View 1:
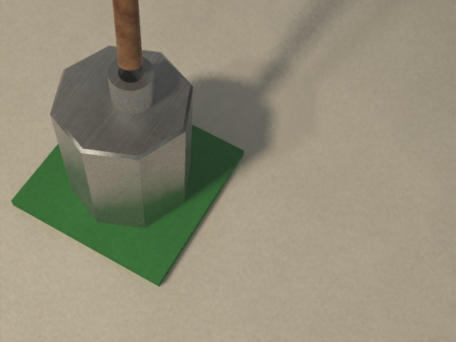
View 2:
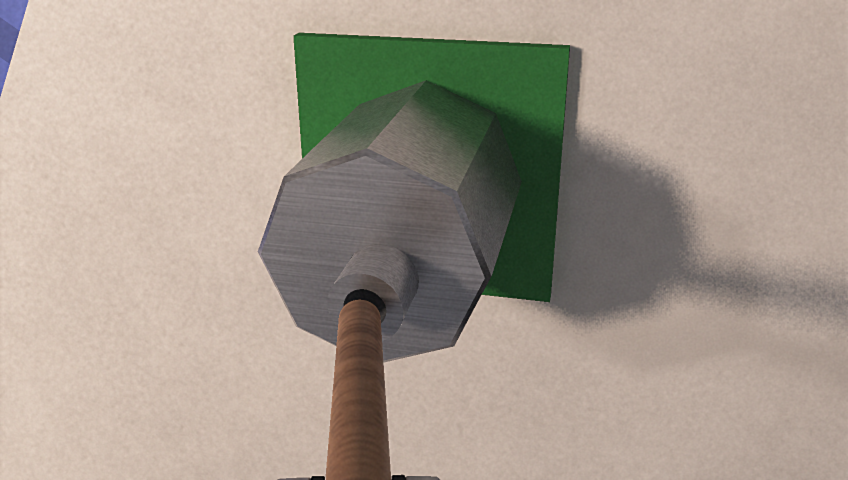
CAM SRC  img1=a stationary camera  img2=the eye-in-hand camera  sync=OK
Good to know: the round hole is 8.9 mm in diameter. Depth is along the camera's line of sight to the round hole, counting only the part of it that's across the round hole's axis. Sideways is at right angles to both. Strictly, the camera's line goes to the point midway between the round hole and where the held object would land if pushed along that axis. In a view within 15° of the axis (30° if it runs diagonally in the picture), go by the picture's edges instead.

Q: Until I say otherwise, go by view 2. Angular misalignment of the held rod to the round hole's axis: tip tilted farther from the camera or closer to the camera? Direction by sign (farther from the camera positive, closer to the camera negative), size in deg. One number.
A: 19
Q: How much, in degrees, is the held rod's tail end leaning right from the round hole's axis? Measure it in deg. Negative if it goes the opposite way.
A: 9
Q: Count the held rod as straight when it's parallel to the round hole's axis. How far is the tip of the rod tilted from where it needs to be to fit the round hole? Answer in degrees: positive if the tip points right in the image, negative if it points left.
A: -9°
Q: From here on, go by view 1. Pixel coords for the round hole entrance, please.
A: (130,72)
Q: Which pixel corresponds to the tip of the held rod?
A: (130,65)
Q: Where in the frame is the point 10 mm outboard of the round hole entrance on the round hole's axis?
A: (129,53)
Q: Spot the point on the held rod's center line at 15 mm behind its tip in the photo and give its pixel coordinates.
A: (127,25)
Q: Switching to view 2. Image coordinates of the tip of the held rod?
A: (359,318)
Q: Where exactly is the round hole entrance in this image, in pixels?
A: (364,308)
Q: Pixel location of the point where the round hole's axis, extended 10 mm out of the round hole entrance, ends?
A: (349,335)
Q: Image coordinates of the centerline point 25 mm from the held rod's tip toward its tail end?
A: (359,368)
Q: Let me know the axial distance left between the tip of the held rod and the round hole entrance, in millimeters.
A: 3.6
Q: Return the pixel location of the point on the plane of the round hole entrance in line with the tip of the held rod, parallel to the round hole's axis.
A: (364,309)
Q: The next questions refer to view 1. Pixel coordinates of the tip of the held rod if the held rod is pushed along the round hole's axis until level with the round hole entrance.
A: (131,72)
